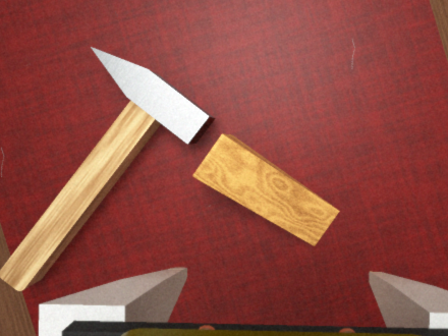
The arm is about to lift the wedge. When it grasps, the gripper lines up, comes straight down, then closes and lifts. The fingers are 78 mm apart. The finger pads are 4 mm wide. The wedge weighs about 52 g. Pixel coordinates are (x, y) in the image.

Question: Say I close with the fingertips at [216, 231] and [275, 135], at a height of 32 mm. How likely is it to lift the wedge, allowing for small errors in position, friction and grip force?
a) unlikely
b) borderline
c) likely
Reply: b
